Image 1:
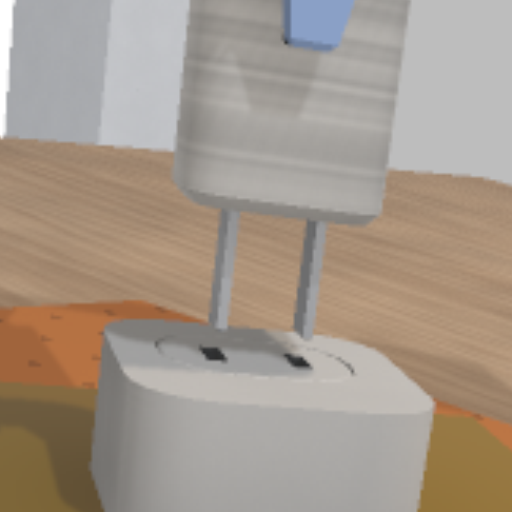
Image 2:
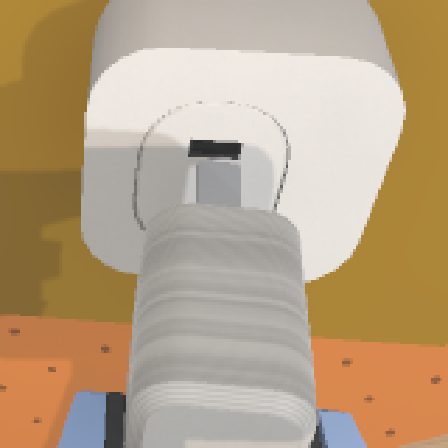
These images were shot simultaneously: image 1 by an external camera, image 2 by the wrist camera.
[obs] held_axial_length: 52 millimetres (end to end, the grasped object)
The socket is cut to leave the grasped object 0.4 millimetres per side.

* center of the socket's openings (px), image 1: [256, 357]
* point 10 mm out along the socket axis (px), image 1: [264, 291]
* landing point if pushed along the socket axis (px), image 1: [256, 358]
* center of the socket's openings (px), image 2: [208, 182]
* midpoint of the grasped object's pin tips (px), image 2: [211, 198]
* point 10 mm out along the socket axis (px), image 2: [210, 223]
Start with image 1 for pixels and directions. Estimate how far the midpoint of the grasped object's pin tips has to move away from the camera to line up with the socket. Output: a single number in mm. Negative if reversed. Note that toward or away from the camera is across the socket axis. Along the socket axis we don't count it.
0.3
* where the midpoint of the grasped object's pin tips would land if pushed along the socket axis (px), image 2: [210, 182]
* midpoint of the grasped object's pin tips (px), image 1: [260, 331]
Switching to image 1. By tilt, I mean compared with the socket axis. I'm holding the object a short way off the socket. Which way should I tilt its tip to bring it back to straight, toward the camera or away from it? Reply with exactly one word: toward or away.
away
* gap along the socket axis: 4.0 mm
